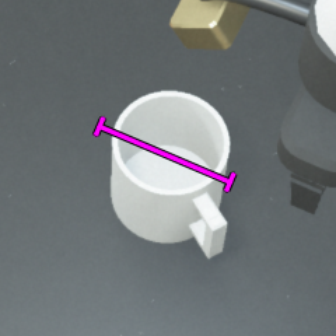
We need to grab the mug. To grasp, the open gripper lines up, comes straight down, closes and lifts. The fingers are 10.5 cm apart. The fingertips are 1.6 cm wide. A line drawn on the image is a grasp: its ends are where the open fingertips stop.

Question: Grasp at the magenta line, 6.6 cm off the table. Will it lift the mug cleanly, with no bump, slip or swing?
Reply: Yes
